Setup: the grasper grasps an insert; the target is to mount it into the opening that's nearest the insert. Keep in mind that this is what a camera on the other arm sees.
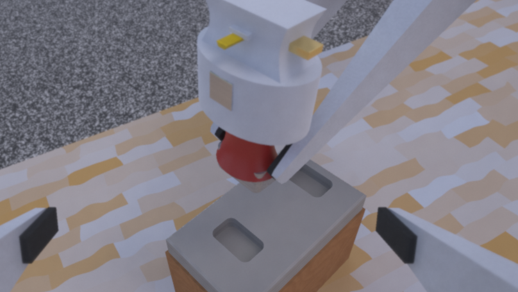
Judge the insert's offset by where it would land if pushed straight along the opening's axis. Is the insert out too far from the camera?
No

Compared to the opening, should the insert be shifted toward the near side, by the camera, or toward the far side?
Toward the far side, 3.8 mm.

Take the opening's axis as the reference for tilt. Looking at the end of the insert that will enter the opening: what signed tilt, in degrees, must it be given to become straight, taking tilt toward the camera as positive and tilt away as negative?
-3°

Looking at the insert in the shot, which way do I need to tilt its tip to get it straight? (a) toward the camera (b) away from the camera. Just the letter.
b

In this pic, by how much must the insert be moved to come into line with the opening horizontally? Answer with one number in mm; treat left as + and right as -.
+3.6 mm

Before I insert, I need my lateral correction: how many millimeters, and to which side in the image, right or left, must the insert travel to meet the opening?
3.6 mm, left

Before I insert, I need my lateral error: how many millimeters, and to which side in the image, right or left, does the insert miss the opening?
3.6 mm, right

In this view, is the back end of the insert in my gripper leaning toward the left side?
No
